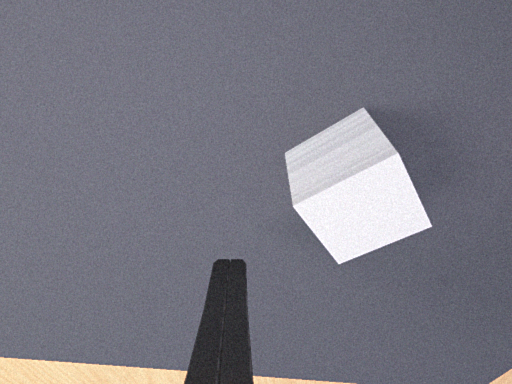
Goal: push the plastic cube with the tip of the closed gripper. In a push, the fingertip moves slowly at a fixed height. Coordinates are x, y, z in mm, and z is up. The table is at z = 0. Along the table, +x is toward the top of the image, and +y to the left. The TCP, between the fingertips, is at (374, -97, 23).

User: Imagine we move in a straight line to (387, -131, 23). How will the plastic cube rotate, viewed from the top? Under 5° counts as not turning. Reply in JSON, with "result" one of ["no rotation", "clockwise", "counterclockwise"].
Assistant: {"result": "counterclockwise"}
